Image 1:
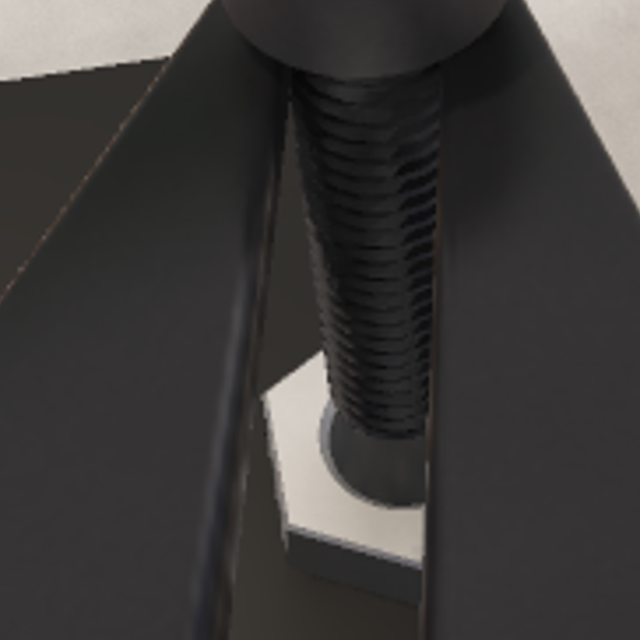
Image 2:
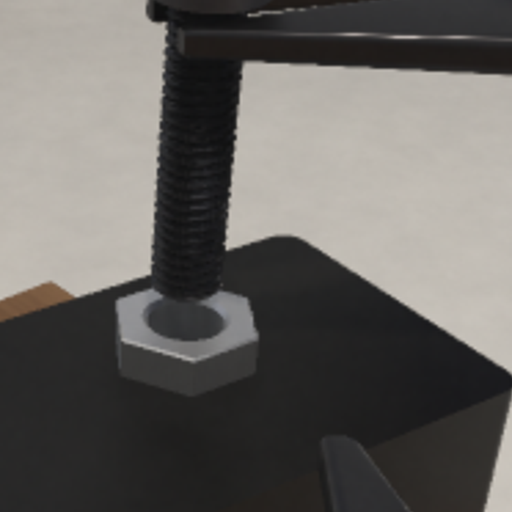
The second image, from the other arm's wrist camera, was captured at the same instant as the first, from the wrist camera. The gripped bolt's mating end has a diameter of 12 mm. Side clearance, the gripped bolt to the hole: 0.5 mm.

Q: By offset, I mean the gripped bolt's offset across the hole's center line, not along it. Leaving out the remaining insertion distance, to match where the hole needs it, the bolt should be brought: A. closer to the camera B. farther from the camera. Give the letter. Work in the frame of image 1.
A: A
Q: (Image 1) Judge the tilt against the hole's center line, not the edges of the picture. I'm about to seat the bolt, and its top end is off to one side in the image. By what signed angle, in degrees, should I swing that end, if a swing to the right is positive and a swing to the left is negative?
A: 2°
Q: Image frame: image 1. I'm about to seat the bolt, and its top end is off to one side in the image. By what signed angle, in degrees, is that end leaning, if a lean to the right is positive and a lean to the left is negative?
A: -2°
